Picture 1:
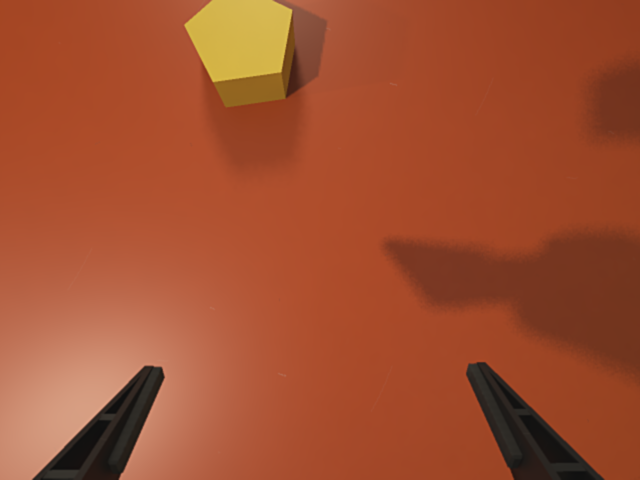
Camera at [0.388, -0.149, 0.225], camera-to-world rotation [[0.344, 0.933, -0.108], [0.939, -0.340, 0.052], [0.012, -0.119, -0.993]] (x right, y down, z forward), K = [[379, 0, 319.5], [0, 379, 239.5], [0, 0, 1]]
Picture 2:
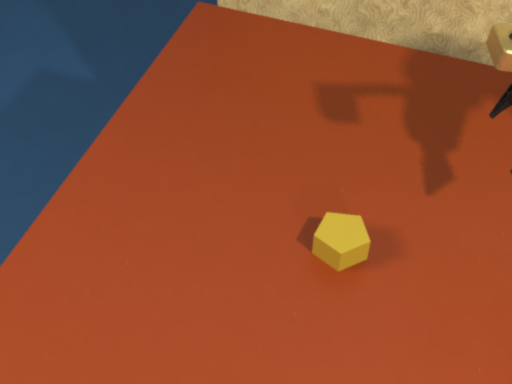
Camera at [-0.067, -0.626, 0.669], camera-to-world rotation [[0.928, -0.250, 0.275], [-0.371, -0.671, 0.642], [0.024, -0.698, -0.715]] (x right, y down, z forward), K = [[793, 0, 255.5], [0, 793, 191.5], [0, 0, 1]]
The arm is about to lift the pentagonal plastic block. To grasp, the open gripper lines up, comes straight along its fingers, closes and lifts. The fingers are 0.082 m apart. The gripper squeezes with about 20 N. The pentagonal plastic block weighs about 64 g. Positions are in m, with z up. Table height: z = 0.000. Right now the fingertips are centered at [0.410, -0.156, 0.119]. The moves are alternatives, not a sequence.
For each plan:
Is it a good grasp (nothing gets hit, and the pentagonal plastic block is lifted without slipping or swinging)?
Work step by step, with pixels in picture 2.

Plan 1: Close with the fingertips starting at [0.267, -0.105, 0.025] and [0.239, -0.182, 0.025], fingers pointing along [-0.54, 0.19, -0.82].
Open fingertips: [346, 206] and [355, 264]
Their height above the table: 0.025 m
Way in: clear.
The fingers overlap it by 0.008 m from their tips.
Width at the pads: 0.048 m
Once gripped, the pads press on it about 20° from head-on.
Weight: about 64 g
Center of mass: [341, 240]
The pads can hold that.
Answer: Yes.

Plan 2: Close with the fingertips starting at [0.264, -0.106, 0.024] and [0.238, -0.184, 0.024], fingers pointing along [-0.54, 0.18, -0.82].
Open fingertips: [344, 209] and [354, 266]
Their height above the table: 0.024 m
Way in: clear.
The fingers overlap it by 0.009 m from their tips.
Width at the pads: 0.049 m
Once gripped, the pads press on it about 20° from head-on.
Weight: about 64 g
Center of mass: [341, 240]
The pads can hold that.
Answer: Yes.

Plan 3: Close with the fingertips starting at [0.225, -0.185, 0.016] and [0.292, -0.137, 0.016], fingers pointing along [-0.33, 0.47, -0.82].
Open fingertips: [343, 274] and [379, 226]
Their height above the table: 0.016 m
Way in: clear.
The fingers overlap it by 0.013 m from their tips.
They meet a corner or a slope.
That's too steep for friction to hold.
Answer: No.
